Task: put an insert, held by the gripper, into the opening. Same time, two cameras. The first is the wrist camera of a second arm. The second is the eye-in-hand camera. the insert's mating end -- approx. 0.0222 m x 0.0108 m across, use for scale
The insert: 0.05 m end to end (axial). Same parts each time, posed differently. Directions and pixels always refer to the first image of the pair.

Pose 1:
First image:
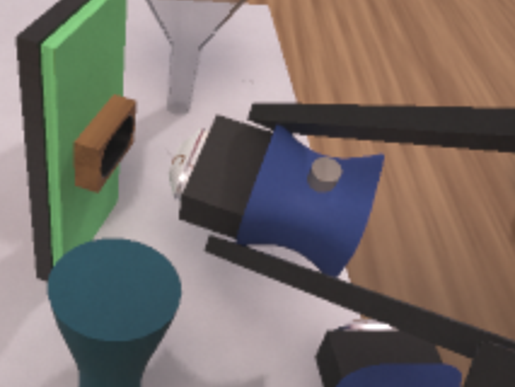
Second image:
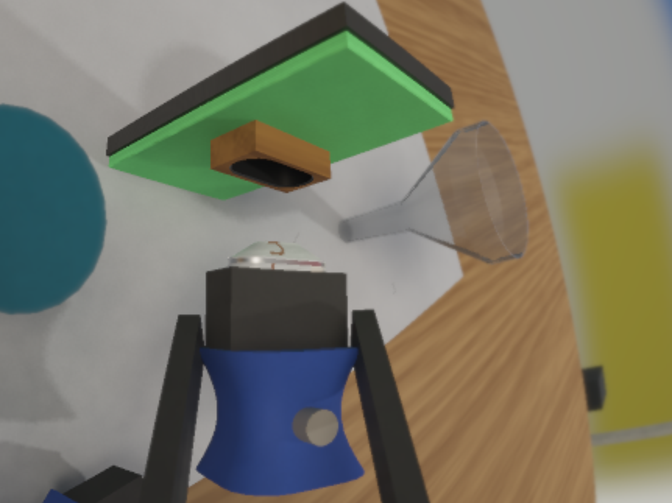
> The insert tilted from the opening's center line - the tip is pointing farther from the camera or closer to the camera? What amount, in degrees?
3.3° closer

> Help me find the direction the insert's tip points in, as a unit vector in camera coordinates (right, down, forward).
[-0.93, -0.33, 0.16]

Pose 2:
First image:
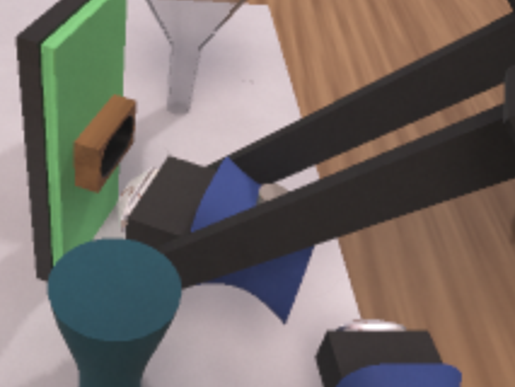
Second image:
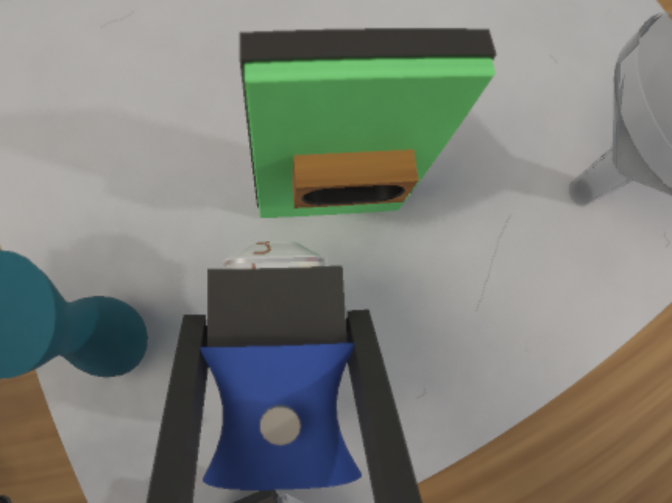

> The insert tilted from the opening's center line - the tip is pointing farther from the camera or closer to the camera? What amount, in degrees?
0.8° farther

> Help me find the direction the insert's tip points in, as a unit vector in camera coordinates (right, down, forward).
[-0.92, -0.32, 0.24]

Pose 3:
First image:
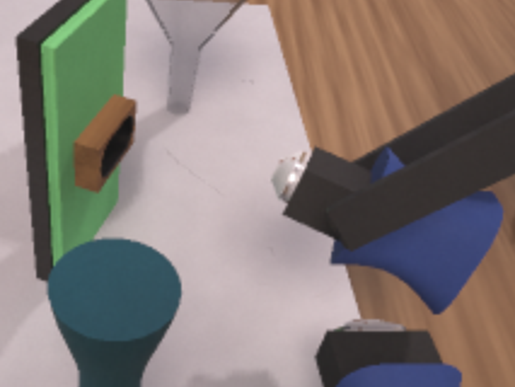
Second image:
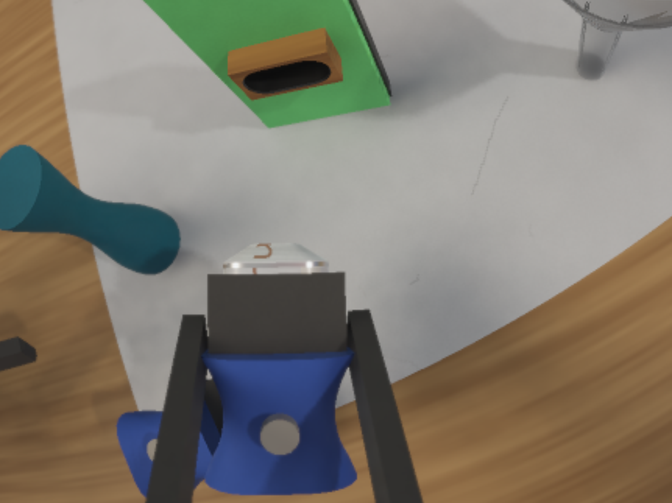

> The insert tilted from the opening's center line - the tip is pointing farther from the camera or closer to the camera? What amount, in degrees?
1.7° closer

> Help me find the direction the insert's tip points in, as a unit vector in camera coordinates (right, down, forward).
[-0.88, -0.44, 0.17]
